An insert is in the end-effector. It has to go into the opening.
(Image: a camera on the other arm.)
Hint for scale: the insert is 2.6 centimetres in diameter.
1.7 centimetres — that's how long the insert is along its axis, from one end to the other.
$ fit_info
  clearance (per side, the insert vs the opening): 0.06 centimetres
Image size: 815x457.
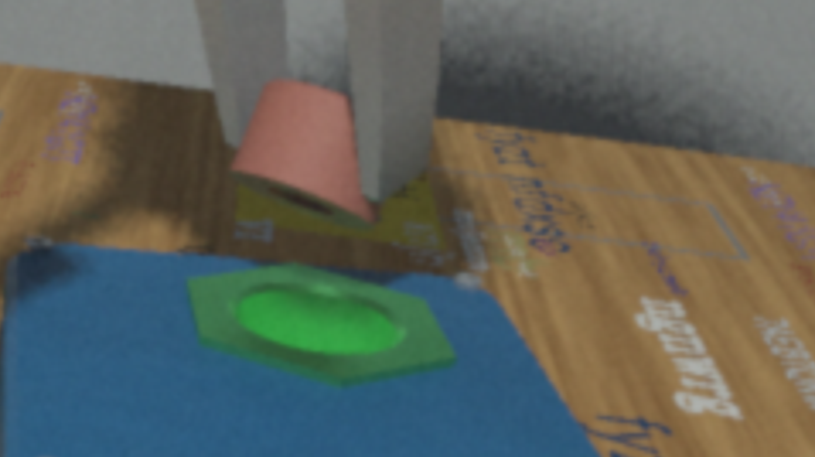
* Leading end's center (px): (301, 201)
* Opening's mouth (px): (316, 316)
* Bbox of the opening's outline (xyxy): [236, 284, 398, 350]
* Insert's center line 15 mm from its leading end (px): (333, 119)
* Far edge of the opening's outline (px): (320, 287)
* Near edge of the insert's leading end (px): (310, 192)
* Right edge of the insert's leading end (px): (374, 229)
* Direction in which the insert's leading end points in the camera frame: [-0.38, 0.92, -0.13]
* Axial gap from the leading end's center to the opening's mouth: 16.9 mm
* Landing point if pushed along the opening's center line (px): (287, 293)
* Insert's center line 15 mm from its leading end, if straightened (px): (313, 116)
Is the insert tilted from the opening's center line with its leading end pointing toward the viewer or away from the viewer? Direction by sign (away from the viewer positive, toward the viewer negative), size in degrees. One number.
-27
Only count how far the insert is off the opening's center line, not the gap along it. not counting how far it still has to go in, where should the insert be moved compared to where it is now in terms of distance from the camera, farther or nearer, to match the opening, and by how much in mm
nearer, 8.1 mm
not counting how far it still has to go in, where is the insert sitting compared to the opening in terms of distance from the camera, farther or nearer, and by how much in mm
farther, 8.1 mm
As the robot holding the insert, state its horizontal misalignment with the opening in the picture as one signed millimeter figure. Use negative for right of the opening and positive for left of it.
+5.4 mm
